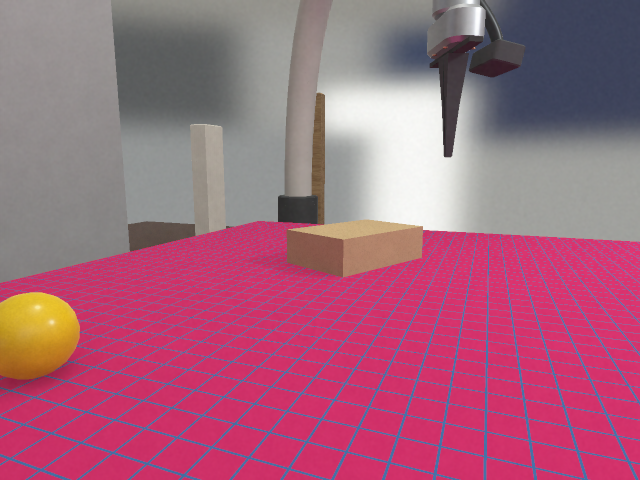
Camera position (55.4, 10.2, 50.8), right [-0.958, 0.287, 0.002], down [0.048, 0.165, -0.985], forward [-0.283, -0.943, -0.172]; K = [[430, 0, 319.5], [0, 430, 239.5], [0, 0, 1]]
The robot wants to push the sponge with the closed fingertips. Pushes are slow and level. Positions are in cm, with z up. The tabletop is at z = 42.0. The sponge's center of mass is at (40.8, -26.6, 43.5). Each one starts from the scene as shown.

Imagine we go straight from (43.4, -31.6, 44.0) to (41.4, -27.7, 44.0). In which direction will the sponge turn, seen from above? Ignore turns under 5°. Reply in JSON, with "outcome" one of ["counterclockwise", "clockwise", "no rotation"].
{"outcome": "no rotation"}

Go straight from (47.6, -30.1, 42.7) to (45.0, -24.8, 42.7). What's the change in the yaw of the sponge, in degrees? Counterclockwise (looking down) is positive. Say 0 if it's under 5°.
26

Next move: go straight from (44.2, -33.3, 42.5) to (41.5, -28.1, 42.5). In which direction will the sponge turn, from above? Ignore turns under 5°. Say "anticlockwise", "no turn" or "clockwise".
no turn

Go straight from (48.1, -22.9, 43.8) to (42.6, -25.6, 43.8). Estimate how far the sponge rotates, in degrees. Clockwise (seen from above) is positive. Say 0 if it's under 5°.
0
